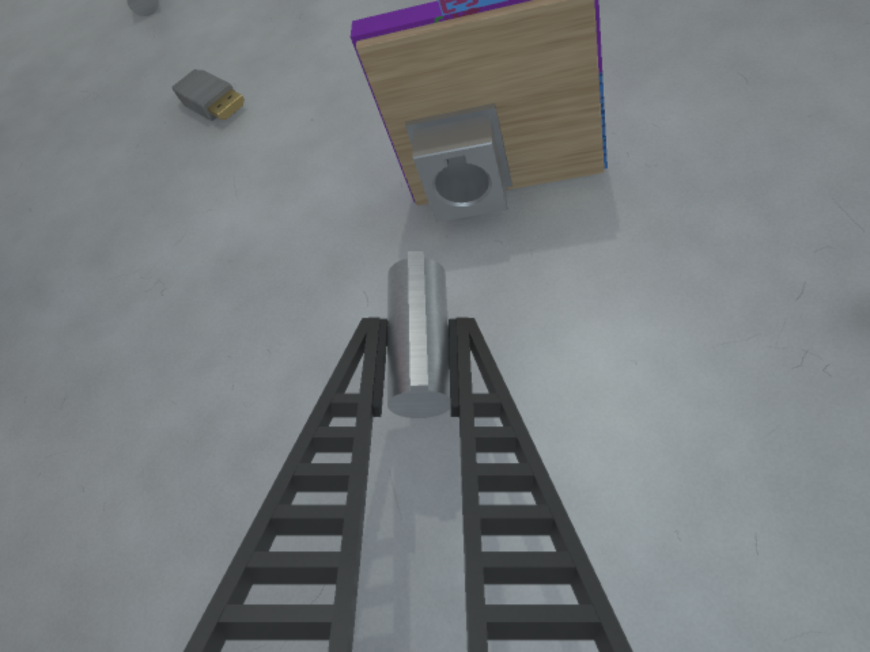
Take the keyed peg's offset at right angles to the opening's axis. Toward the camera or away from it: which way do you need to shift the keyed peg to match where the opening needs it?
Away
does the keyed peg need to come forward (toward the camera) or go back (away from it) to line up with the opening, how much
back, 5 mm
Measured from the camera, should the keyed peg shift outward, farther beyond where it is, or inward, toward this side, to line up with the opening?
Outward
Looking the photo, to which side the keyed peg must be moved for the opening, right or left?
Right
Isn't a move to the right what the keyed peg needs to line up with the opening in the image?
Yes
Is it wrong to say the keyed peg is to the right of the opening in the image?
Yes
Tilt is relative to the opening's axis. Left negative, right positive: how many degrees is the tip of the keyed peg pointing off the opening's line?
-2°
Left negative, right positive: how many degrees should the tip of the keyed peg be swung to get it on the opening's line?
2°
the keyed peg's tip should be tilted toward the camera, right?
no
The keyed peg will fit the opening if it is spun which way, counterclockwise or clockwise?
counterclockwise
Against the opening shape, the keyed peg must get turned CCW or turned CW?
CCW
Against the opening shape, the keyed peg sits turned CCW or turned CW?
CW
